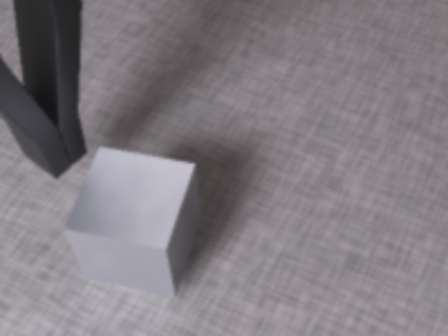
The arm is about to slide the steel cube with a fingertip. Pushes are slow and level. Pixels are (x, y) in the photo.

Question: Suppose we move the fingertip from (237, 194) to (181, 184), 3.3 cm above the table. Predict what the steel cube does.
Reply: It slides, and turns counterclockwise by about 25° (seen from above).
